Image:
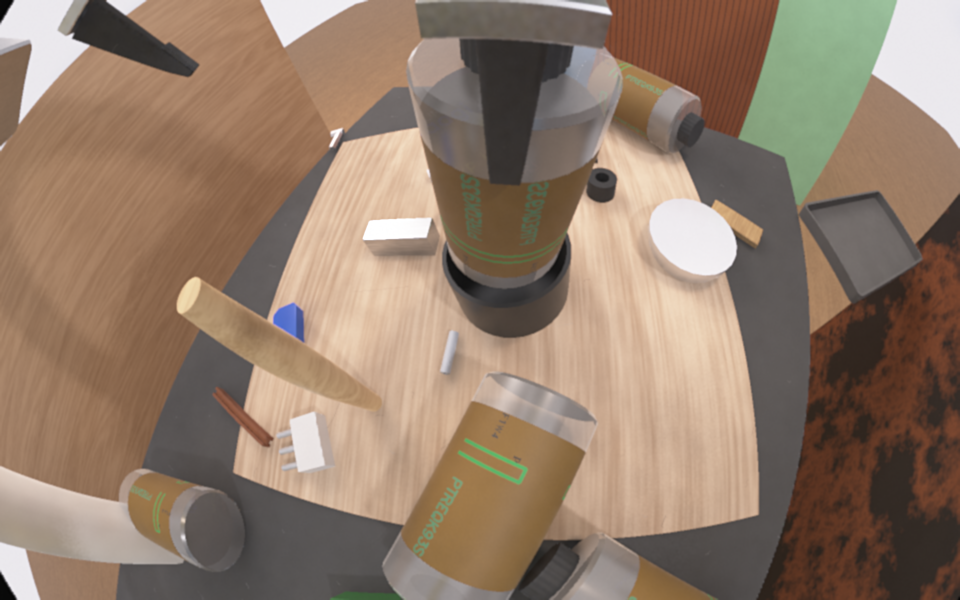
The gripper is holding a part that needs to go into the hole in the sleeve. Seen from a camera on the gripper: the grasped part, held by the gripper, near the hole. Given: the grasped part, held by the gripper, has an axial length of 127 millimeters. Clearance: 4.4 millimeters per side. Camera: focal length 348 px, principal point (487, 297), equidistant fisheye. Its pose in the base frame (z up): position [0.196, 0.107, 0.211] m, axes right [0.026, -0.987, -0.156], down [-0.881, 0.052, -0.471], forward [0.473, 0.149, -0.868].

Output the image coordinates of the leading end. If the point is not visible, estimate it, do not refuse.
(503, 236)
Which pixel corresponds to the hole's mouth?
(505, 248)
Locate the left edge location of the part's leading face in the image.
(451, 243)
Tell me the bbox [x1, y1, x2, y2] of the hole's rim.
[446, 204, 566, 303]
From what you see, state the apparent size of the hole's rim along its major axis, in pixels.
121
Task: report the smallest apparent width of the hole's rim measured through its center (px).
98
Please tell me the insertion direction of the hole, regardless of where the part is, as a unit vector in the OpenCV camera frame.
[0.16, 0.47, 0.87]
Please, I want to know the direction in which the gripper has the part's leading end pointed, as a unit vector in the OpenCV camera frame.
[0.01, 0.31, 0.95]
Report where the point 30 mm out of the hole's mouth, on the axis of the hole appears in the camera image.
(498, 214)
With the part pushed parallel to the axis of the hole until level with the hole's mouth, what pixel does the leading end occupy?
(506, 249)
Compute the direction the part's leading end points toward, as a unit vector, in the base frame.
[0.18, 0.15, -0.97]
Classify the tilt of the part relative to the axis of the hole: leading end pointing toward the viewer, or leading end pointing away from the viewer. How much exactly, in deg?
12 degrees away
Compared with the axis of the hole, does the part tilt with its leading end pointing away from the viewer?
Yes
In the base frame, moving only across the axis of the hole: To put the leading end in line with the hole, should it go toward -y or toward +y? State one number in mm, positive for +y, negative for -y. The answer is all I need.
0.5
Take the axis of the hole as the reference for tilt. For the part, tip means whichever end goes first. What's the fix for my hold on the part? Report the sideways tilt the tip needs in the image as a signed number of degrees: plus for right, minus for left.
7°
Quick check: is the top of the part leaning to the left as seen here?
No.
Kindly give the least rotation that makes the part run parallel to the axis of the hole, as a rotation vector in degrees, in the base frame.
[-9, 11, 0]
